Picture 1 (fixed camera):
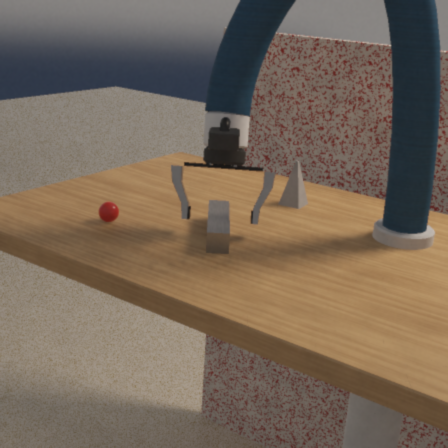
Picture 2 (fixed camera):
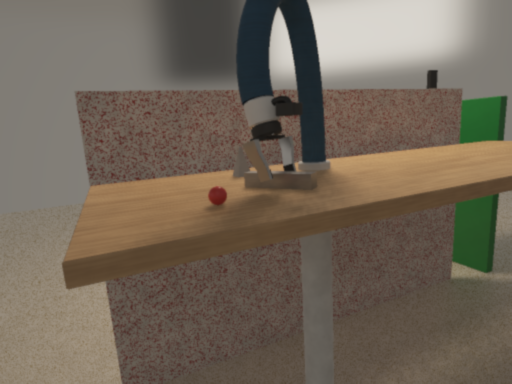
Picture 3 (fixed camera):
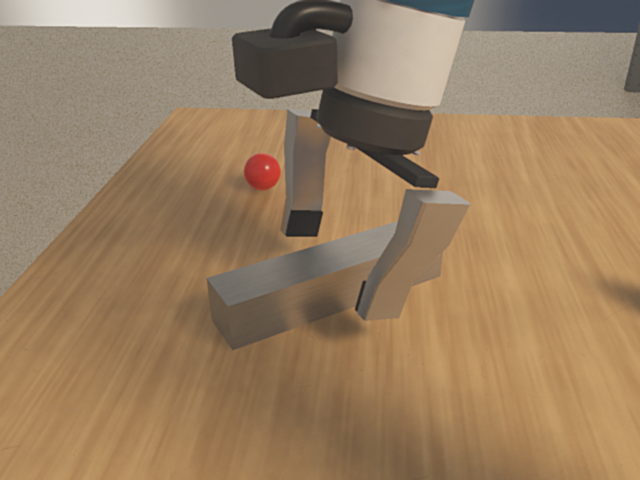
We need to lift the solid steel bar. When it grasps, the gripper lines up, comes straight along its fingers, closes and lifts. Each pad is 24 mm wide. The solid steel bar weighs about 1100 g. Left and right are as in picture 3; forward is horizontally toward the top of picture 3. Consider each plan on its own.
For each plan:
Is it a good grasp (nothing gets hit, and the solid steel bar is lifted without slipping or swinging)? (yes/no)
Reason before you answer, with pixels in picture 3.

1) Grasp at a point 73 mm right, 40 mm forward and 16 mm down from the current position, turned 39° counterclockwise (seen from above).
Open fingertips: (378, 243) and (508, 270)
Their height above the table: 6 mm
Way in: clear.
The fingers overlap it by 24 mm from their tips.
They meet a corner or a slope.
That's too steep for friction to hold.
Answer: no

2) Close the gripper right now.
Open fingertips: (302, 237) and (372, 308)
Their height above the table: 21 mm
Way in: clear.
The fingers overlap it by 12 mm from their tips.
Width at the pads: 32 mm
Once gripped, the pads press on it head-on.
Weight: about 1100 g
Center of mass: (331, 277)
The pads can hold that.
Answer: yes

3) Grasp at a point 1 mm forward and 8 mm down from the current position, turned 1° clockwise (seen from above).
Open fingertips: (302, 245) and (370, 318)
Their height above the table: 14 mm
Way in: clear.
The fingers overlap it by 20 mm from their tips.
Width at the pads: 32 mm
Once gripped, the pads press on it head-on.
Weight: about 1100 g
Center of mass: (331, 277)
The pads can hold that.
Answer: yes
